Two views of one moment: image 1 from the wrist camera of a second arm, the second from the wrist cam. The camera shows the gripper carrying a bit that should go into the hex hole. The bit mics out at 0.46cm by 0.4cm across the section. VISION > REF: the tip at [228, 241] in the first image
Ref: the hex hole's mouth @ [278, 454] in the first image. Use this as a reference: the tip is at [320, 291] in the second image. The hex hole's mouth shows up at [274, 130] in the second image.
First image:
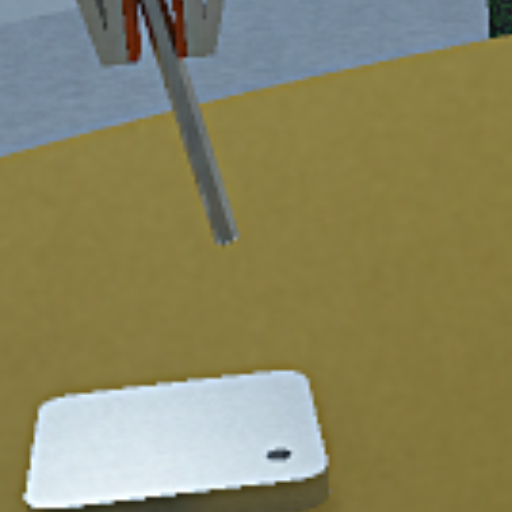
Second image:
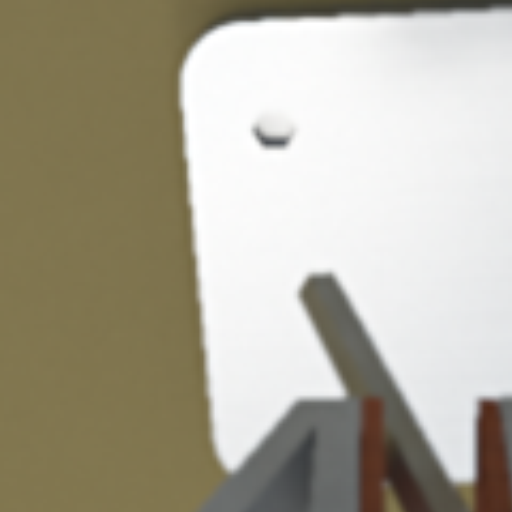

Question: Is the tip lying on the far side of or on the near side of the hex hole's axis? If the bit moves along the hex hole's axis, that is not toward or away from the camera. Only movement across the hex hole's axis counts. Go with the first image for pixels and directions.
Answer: Far side

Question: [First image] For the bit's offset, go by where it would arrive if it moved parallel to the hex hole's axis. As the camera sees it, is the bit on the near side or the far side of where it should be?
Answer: the far side

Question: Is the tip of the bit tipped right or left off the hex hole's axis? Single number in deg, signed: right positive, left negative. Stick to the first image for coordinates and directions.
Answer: 11

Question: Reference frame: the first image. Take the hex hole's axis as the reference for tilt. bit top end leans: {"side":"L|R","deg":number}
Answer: {"side":"L","deg":11}

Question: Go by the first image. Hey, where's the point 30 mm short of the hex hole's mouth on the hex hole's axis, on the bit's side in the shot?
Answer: [264, 306]

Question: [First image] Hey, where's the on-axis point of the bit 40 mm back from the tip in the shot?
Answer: [161, 29]

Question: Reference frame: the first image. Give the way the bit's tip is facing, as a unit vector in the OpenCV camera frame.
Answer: [0.25, 0.80, 0.54]

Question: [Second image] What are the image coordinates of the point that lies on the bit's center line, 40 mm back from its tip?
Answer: [421, 483]

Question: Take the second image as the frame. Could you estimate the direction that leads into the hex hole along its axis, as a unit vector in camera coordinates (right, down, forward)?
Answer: [0.00, -0.37, 0.93]

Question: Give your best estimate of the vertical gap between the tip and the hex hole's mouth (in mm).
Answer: 42.4 mm

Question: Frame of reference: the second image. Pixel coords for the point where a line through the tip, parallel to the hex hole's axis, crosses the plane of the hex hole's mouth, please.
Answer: [327, 146]

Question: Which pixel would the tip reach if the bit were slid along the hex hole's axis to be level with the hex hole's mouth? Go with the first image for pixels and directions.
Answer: [249, 453]
